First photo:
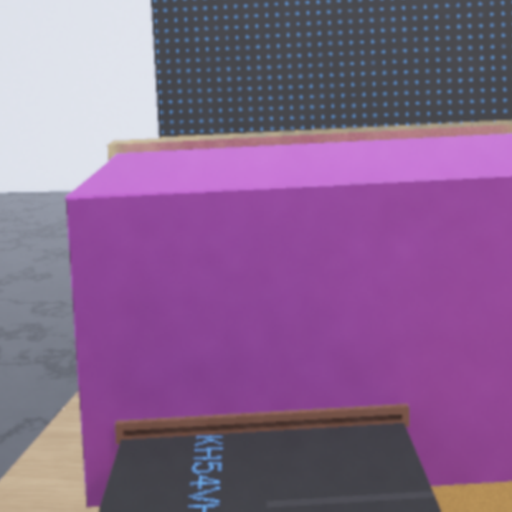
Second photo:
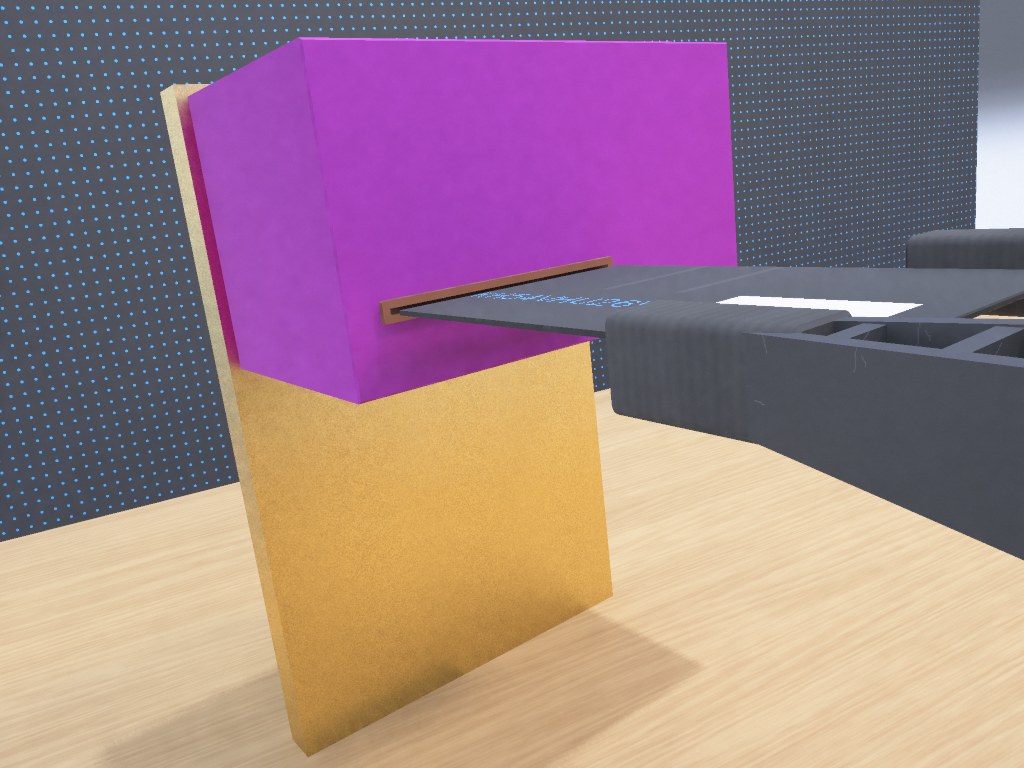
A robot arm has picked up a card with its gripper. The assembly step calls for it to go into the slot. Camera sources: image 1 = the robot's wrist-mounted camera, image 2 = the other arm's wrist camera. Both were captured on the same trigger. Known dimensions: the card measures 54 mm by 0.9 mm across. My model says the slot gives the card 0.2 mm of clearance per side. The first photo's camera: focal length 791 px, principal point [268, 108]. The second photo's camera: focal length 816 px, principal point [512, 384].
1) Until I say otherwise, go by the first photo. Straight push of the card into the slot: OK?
Yes. It's lined up and straight, so guide it straight in.
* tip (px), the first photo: [263, 432]
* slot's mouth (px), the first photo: [263, 425]
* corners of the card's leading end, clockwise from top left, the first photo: [128, 438], [396, 422], [396, 427], [128, 443]
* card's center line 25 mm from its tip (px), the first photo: [266, 509]
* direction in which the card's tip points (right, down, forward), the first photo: [-0.03, -0.08, 1.00]
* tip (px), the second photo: [518, 287]
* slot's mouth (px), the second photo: [509, 287]
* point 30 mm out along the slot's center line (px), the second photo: [616, 292]
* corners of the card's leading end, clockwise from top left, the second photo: [405, 308], [612, 265], [612, 270], [406, 313]
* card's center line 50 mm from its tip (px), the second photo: [726, 297]
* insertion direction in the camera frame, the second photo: [-0.61, -0.12, 0.79]
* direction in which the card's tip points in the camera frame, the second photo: [-0.61, -0.12, 0.79]
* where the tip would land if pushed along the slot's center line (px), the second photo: [509, 287]
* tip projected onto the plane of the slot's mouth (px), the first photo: [262, 425]
